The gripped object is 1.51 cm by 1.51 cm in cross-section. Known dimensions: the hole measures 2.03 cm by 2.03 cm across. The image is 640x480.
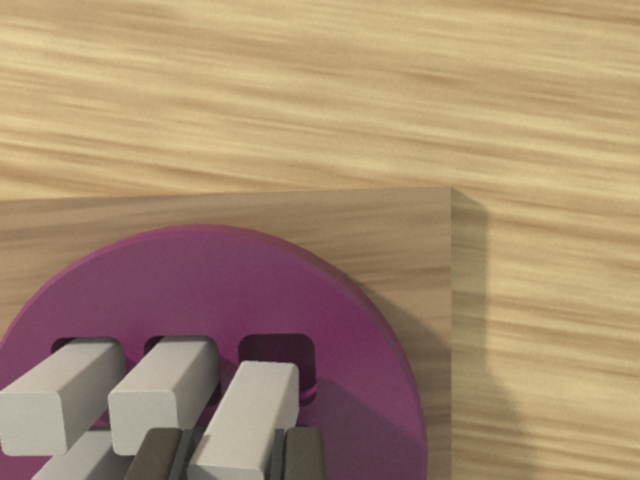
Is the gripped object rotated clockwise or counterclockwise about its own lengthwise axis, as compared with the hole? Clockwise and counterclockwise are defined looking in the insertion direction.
clockwise
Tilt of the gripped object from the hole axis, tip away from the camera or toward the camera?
toward
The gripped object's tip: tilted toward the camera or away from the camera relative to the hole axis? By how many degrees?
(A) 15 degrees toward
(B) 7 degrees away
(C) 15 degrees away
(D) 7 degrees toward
D
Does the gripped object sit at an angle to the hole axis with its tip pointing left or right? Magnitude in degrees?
1 degree right
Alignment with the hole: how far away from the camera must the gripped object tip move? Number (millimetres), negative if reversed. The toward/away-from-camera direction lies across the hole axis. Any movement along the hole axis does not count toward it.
-4
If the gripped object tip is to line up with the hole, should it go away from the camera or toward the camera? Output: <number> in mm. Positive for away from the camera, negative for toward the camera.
-4
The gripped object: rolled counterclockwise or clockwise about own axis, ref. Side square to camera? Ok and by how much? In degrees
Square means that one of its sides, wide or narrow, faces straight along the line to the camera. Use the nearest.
20 degrees counterclockwise
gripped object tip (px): [269, 388]
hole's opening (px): [277, 370]
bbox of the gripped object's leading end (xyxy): [240, 360, 298, 415]
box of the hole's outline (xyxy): [236, 332, 317, 407]
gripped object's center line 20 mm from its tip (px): [252, 433]
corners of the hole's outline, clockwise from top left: [236, 334], [314, 332], [317, 406], [241, 407]
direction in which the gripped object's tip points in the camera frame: [0.12, -0.27, 0.96]
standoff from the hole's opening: 3 mm
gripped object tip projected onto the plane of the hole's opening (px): [271, 382]
